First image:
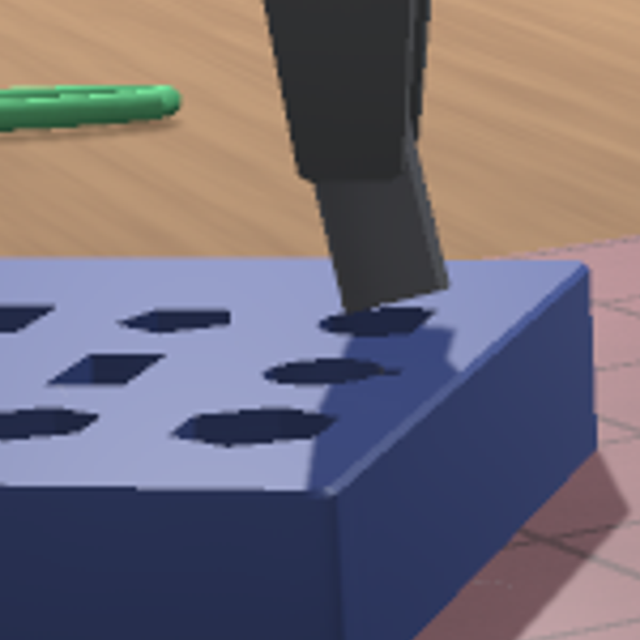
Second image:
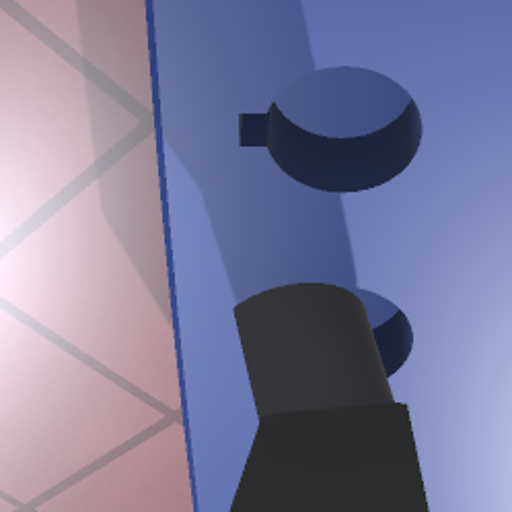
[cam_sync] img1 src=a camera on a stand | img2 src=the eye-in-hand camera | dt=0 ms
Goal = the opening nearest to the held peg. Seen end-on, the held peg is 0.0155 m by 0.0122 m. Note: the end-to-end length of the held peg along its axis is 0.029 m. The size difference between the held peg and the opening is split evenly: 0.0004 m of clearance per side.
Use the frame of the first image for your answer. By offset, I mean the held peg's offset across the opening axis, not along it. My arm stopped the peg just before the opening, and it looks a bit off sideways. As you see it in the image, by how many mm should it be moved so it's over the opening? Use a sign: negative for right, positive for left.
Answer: +2.9 mm
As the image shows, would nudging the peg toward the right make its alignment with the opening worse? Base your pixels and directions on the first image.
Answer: Yes
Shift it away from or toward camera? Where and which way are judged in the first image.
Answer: Away
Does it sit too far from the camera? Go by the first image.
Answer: No.
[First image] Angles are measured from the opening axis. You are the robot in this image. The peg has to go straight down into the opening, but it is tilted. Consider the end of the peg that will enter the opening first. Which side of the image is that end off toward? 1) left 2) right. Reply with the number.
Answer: 2
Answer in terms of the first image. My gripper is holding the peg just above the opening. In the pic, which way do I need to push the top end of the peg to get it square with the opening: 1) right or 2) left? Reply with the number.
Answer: 1
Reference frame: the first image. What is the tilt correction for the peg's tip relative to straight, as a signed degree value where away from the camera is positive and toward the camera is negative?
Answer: +11°
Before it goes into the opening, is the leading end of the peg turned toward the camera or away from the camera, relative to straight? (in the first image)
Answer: toward
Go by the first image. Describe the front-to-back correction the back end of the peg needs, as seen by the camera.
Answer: Leaning toward the camera
